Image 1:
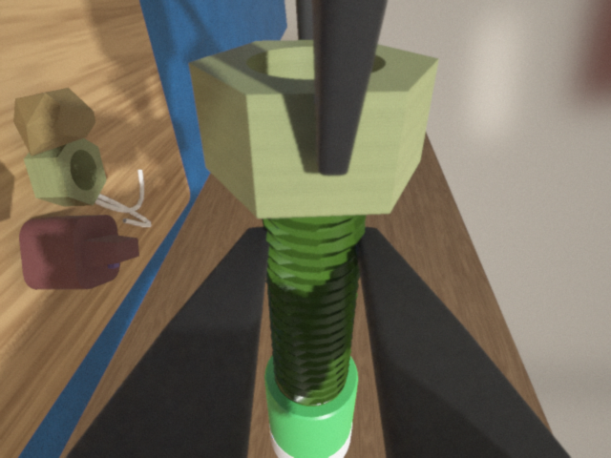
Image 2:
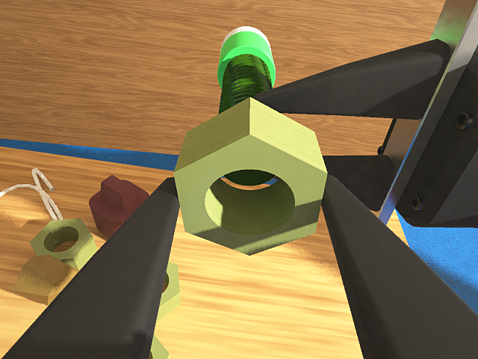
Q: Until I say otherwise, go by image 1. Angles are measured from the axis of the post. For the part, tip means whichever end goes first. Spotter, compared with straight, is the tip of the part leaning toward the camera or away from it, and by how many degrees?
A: Toward the camera, 1.6°
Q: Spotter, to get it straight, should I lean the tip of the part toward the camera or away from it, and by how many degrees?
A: Away from the camera, 1.6°
